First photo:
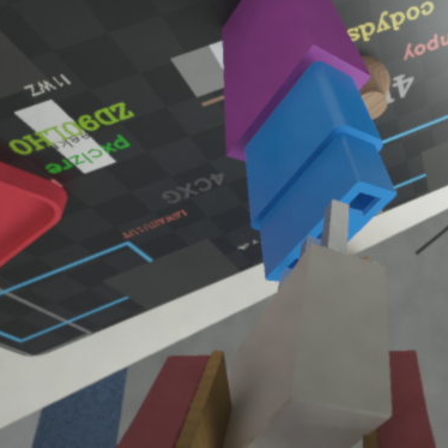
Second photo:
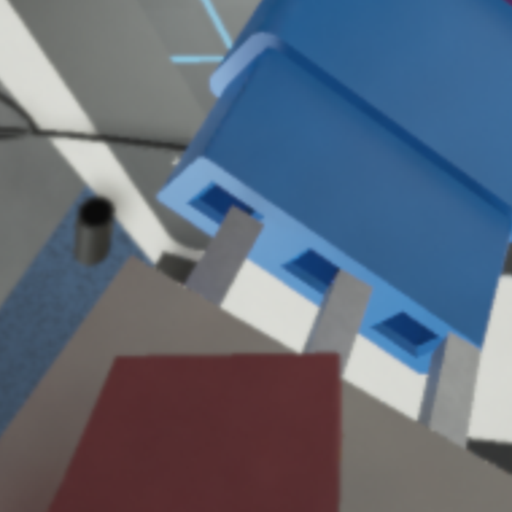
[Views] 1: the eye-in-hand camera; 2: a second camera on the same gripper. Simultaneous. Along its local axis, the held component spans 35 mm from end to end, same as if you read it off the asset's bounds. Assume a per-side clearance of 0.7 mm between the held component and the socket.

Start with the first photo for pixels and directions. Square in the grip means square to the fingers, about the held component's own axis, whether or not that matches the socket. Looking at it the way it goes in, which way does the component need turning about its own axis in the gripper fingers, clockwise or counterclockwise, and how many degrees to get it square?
27° counterclockwise
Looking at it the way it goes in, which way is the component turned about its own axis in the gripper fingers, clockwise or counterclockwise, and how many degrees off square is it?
27° clockwise
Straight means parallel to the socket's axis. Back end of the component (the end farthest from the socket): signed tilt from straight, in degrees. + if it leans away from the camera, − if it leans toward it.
-7°
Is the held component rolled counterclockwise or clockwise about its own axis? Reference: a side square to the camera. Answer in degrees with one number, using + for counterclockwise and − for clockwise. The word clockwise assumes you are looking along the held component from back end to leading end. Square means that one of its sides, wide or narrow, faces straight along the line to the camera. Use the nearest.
-19
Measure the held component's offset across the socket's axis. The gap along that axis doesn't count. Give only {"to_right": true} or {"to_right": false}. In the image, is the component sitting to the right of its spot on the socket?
{"to_right": false}
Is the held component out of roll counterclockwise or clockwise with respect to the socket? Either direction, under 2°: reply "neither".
counterclockwise
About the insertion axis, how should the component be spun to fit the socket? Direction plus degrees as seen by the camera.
CW 12°
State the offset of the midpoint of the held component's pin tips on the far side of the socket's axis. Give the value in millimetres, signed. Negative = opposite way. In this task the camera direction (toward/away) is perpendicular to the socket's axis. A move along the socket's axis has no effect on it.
-5.3
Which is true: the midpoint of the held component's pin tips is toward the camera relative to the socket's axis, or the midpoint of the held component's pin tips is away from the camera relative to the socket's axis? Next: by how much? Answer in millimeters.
5.3 mm toward
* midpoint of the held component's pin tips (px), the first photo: (312, 242)
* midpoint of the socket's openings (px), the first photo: (329, 237)
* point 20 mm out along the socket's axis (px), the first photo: (352, 329)
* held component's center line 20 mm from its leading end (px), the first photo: (298, 345)
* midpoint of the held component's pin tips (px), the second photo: (349, 289)
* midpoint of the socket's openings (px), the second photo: (319, 273)
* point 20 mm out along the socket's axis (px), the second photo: (231, 483)
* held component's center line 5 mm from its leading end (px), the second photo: (334, 330)
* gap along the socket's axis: 3.1 mm
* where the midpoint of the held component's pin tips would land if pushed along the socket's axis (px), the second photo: (360, 261)
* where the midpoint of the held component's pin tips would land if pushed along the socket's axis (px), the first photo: (309, 230)
